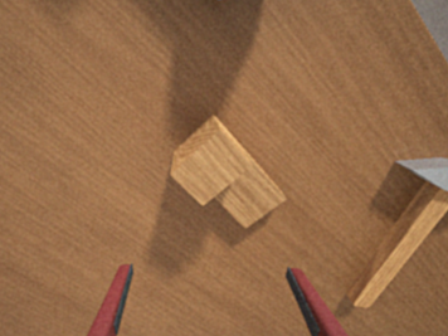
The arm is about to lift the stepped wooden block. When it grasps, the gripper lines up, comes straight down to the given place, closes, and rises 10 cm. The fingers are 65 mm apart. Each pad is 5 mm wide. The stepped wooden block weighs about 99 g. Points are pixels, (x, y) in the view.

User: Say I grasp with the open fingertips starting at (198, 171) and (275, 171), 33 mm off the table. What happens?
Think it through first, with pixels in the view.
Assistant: Way in: a finger hits the stepped wooden block at (199, 180).
Answer: A finger hits the stepped wooden block on the way in.
